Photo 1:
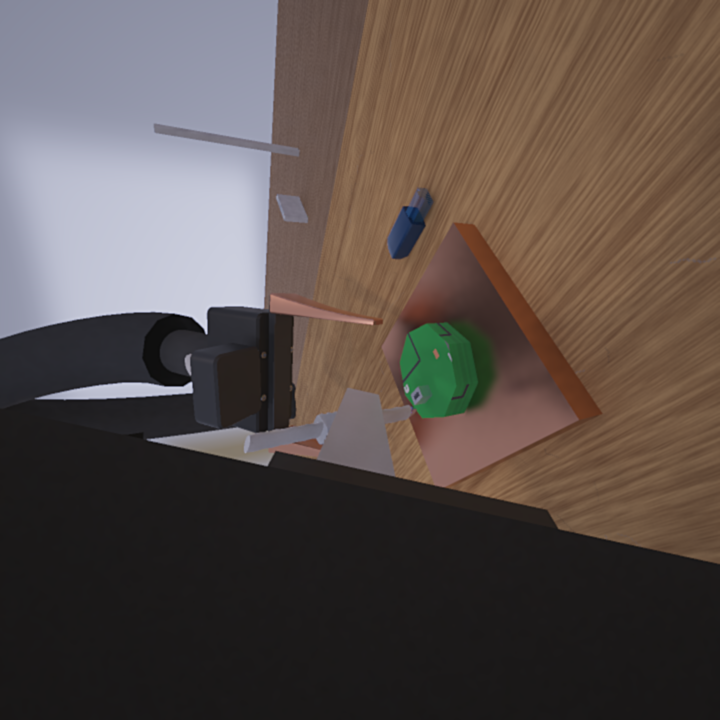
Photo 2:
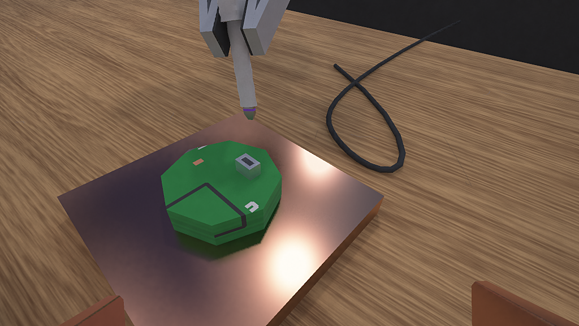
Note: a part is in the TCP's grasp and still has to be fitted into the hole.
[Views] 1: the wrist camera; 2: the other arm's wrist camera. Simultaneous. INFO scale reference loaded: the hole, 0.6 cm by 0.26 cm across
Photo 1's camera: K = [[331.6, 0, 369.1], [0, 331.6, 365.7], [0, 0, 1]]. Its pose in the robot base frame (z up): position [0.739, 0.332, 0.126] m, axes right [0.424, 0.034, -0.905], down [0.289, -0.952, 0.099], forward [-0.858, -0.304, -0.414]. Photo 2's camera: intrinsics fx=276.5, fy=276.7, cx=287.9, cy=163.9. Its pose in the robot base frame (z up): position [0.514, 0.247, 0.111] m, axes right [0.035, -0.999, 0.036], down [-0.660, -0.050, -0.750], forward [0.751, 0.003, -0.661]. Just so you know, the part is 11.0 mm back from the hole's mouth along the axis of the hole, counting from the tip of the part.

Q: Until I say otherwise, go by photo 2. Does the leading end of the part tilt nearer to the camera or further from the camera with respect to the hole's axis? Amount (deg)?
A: Nearer, 17 degrees

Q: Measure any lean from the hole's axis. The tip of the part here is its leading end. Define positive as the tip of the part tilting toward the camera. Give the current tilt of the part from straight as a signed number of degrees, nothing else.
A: 17

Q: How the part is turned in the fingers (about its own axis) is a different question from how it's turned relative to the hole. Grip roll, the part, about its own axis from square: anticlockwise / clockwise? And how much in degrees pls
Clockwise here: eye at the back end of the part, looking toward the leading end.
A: Unclear from this view: probably between 20 degrees clockwise and 10 degrees anticlockwise. A closer look or another angle would help.

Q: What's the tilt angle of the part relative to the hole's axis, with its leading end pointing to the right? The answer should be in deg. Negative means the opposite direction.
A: 5

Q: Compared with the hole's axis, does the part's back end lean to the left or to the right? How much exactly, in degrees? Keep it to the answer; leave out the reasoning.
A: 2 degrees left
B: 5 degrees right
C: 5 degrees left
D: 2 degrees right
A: C

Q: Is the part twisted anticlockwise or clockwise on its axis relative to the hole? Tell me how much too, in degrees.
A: Can't tell exactly from this view: probably between 4 degrees anticlockwise and 34 degrees anticlockwise. A closer look or another angle would help.

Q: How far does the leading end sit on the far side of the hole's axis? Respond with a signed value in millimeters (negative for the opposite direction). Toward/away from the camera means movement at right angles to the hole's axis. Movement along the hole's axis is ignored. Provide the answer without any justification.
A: 16

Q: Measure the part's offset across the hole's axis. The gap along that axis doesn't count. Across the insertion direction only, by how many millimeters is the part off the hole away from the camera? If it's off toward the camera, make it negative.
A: +16 mm

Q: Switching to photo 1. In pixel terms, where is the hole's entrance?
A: x=416, y=395

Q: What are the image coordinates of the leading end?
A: x=415, y=410

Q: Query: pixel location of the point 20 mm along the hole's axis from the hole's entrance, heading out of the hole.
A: x=382, y=401

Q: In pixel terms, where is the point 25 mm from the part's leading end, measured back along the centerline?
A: x=376, y=418

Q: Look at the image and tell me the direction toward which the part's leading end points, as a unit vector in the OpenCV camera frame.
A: [0.74, -0.04, 0.67]

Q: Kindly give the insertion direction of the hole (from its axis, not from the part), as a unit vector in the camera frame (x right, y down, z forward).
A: [0.90, -0.10, 0.41]

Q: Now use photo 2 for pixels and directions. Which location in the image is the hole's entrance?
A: x=247, y=161

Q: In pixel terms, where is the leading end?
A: x=250, y=119

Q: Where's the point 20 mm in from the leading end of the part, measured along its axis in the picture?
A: x=243, y=73

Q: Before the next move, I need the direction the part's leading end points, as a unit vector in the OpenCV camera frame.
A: [0.10, 0.90, 0.43]

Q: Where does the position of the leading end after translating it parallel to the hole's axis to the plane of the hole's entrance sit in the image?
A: x=252, y=139

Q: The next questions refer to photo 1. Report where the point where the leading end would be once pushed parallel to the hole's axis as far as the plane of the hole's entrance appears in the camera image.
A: x=434, y=407

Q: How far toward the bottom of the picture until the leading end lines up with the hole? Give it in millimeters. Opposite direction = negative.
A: -7

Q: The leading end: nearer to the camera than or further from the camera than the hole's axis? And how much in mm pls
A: Nearer, 14 mm

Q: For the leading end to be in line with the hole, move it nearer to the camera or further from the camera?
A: Further

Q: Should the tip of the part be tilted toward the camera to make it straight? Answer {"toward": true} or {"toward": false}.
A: {"toward": true}
